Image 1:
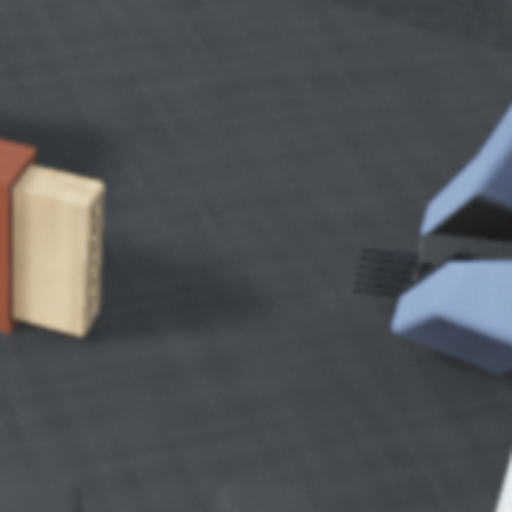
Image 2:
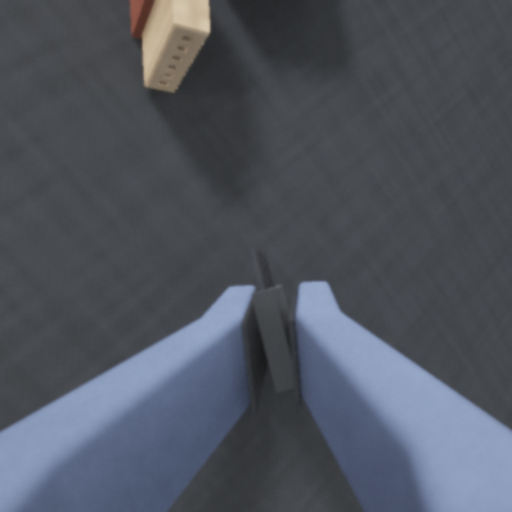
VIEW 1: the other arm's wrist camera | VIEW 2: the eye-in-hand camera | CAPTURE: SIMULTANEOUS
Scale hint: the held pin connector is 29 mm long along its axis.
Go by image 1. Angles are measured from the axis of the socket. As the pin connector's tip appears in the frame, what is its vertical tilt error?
Tip tilted down
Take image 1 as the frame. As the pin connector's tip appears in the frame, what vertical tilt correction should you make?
Tip tilted up
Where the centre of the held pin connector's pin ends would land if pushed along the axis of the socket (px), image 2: (249, 85)
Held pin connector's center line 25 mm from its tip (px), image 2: (286, 362)
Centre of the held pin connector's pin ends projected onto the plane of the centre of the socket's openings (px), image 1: (133, 211)
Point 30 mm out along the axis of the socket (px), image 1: (288, 312)
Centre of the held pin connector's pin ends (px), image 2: (258, 250)
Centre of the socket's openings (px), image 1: (94, 261)
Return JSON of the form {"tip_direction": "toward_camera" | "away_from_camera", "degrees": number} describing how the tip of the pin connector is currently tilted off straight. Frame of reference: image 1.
{"tip_direction": "toward_camera", "degrees": 9.8}
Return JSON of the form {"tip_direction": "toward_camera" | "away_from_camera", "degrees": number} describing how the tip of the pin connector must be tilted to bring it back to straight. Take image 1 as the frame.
{"tip_direction": "away_from_camera", "degrees": 9.8}
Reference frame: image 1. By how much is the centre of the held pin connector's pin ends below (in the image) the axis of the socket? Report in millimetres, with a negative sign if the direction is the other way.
-9
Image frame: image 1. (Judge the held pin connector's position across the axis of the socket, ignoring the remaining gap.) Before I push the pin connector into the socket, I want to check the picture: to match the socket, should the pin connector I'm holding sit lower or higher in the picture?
lower
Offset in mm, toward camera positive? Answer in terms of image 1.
-14 mm
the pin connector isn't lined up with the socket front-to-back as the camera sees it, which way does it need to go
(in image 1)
forward, toward the camera
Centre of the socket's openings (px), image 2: (174, 63)
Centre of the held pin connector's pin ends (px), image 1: (357, 267)
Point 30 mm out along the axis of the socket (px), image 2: (181, 215)
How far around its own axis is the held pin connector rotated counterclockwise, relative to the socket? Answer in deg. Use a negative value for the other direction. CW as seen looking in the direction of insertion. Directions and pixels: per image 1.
32.2
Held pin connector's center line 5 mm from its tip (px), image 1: (390, 271)
